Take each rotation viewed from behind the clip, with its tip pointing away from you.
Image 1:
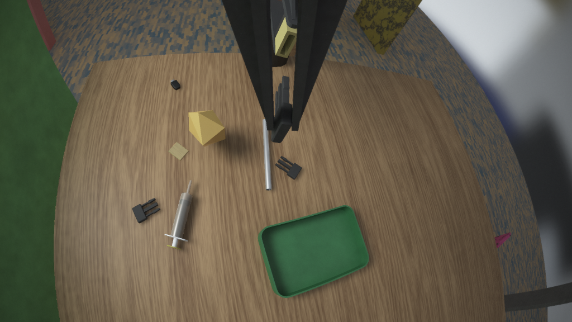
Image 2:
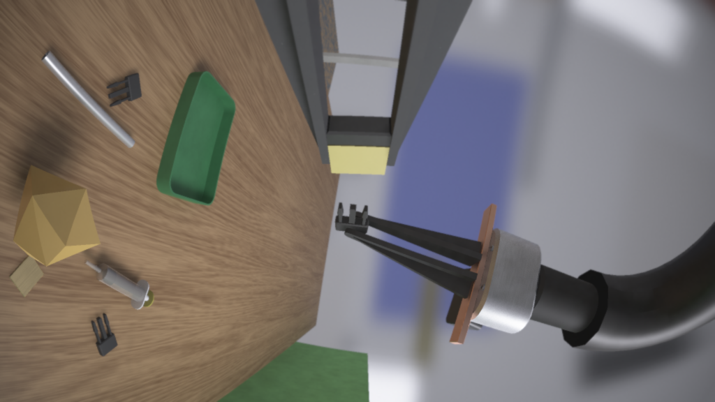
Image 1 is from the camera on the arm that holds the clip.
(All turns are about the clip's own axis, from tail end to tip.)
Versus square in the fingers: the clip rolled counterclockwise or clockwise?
clockwise
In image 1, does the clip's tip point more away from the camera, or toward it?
away
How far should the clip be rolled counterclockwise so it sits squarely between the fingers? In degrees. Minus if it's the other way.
16
